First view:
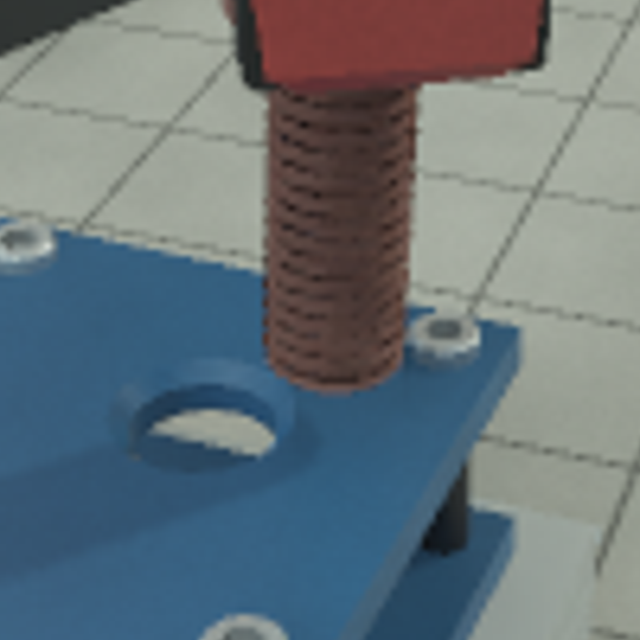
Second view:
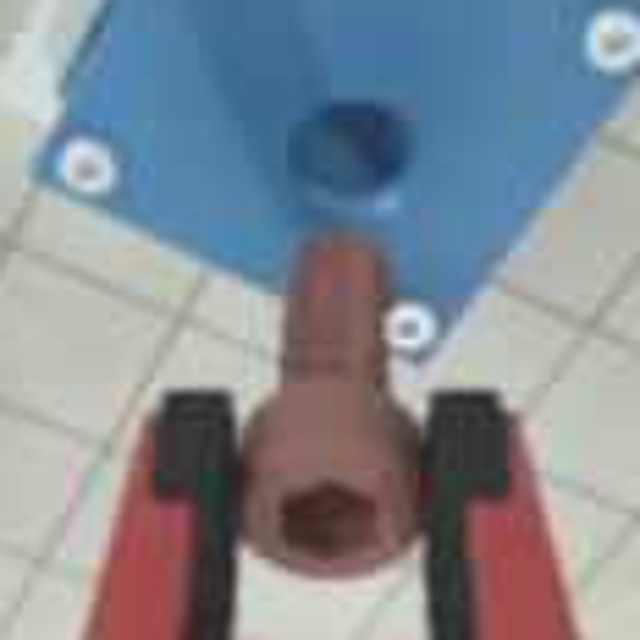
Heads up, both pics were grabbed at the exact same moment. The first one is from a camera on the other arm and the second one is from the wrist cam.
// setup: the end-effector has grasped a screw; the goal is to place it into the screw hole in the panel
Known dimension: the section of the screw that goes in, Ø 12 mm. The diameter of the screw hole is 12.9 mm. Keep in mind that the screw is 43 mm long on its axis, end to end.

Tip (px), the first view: (333, 354)
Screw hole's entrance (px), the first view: (201, 413)
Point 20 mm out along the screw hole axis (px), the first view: (184, 215)
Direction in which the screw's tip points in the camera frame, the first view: [-0.08, 0.79, 0.61]
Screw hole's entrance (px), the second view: (359, 156)
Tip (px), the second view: (337, 270)
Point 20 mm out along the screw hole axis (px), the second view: (362, 242)
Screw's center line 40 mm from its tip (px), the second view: (330, 500)
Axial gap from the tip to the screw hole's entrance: 6.7 mm
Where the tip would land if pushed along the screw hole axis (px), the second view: (337, 241)
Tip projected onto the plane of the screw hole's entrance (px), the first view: (336, 417)

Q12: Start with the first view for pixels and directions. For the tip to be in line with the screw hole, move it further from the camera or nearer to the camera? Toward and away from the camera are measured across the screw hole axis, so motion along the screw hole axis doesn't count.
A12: Further

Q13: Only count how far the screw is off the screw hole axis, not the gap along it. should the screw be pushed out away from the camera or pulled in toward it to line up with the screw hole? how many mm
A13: pushed out away from the camera, 1.7 mm

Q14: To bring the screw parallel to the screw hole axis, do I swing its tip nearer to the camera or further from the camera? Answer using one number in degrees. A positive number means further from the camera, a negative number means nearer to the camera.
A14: -1

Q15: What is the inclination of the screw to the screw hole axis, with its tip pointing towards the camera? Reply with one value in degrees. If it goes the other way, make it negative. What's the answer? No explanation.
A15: -1

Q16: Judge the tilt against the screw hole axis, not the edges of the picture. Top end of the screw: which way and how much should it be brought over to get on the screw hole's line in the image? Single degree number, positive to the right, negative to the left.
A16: -3°

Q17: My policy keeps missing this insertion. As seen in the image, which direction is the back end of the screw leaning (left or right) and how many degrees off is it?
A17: Right, 3 degrees

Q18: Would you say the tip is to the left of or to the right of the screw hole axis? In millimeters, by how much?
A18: Right, 11.5 mm

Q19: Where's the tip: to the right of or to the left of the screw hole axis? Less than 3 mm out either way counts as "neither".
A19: Right

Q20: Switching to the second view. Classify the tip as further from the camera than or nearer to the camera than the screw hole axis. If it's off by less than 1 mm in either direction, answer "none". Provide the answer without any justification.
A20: Further

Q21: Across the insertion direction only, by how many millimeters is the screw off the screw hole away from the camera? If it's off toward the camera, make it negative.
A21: +11.3 mm

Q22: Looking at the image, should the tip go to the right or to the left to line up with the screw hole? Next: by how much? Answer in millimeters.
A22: Right, 2.8 mm

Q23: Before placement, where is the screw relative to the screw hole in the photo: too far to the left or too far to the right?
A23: It's too far to the left.
